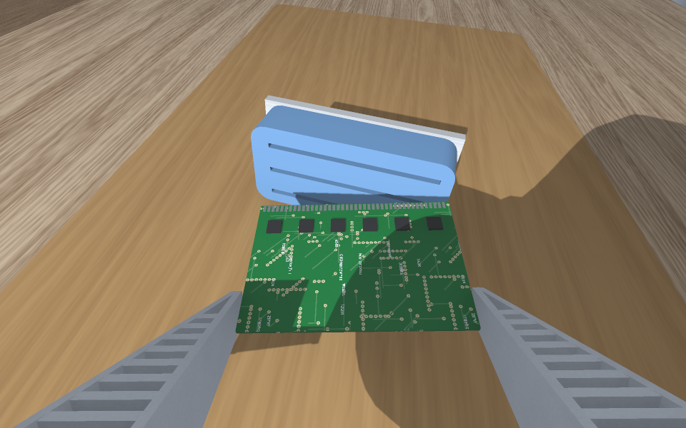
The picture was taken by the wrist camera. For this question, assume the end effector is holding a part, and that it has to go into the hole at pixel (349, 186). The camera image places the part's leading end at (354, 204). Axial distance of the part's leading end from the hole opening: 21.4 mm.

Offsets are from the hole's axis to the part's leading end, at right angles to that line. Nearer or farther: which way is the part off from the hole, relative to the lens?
Nearer
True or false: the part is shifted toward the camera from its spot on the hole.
True
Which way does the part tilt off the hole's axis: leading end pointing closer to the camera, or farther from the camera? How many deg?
closer, 1 degree
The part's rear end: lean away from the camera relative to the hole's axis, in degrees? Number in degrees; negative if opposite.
+1
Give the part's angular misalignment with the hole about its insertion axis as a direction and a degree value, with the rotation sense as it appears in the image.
anticlockwise 6 deg
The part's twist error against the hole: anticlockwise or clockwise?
The twist error is anticlockwise.
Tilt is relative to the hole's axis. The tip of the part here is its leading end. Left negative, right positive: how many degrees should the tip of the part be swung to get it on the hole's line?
15°
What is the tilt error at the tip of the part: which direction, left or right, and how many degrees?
Left, 15°
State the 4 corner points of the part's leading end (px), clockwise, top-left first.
(265, 205), (444, 201), (443, 203), (266, 207)
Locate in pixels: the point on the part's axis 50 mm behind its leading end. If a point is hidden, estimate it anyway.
(356, 302)
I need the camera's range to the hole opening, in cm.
19.5 cm
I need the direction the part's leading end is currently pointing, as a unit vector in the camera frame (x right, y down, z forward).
[0.00, -0.75, 0.66]
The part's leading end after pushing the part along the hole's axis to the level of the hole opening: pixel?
(364, 177)
